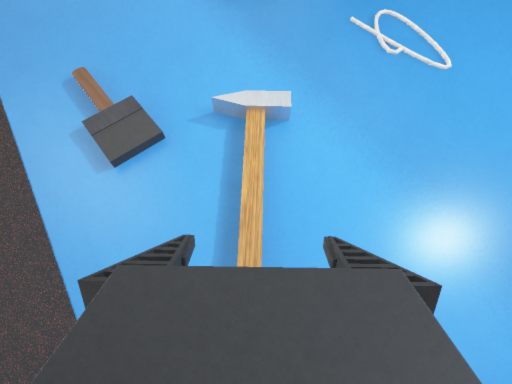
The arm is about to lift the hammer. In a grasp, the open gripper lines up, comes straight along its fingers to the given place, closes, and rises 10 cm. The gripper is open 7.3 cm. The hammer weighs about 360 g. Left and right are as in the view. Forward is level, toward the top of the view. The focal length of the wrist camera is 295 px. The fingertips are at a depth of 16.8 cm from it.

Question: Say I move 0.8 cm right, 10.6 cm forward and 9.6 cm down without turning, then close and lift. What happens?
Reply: It swings in the fingers, since they grip too far from its center of mass.

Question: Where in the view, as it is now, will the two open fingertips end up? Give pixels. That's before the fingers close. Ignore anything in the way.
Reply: [230, 170] and [301, 171]

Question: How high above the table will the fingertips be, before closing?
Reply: 1.5 cm

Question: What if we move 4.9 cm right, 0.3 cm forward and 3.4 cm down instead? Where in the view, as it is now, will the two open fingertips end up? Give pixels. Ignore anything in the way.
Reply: [277, 251] and [385, 253]

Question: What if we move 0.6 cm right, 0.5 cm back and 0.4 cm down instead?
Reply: [206, 250] and [333, 252]

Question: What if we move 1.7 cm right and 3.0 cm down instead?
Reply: [229, 254] and [340, 256]

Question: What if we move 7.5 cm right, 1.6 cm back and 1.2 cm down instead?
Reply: [325, 272] and [452, 274]

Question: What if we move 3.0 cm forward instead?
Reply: [199, 193] and [317, 194]

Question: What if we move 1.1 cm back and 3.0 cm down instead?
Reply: [202, 271] and [315, 272]

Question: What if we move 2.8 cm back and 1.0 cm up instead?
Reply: [185, 287] and [333, 289]

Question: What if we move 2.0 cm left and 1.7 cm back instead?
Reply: [155, 270] and [289, 272]
